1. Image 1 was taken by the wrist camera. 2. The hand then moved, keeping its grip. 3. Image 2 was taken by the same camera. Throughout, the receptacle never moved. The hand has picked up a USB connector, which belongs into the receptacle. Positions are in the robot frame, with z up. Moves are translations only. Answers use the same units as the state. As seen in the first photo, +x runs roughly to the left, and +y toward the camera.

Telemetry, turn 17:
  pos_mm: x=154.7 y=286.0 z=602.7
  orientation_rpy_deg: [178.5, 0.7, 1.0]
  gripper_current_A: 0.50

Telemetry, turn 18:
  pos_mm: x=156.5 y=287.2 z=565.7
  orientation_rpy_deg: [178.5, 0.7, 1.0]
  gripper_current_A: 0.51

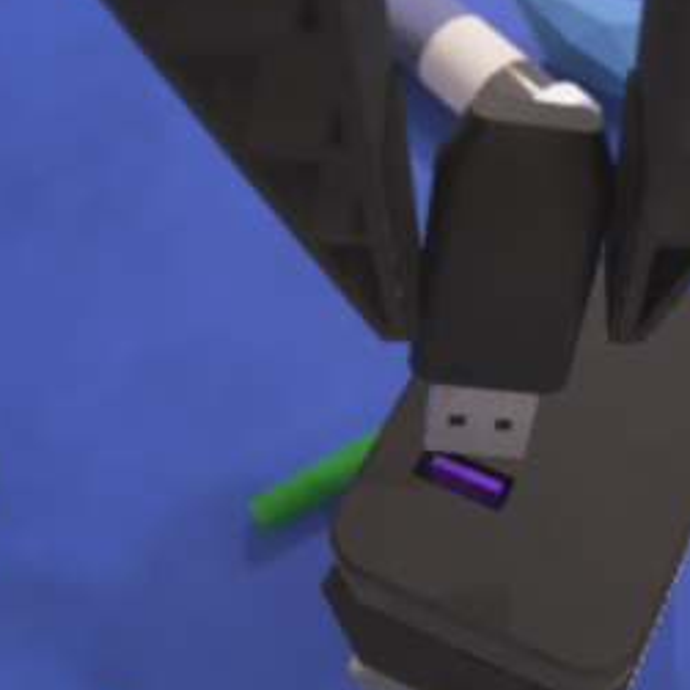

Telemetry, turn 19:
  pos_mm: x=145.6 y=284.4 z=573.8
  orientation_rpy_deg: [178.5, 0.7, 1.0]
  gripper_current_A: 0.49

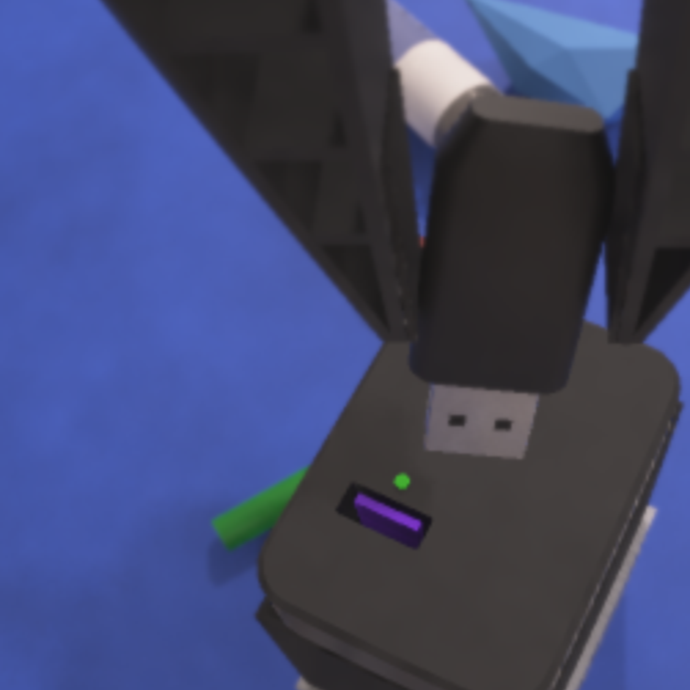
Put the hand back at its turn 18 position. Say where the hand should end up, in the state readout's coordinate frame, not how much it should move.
x=156.5 y=287.2 z=565.7
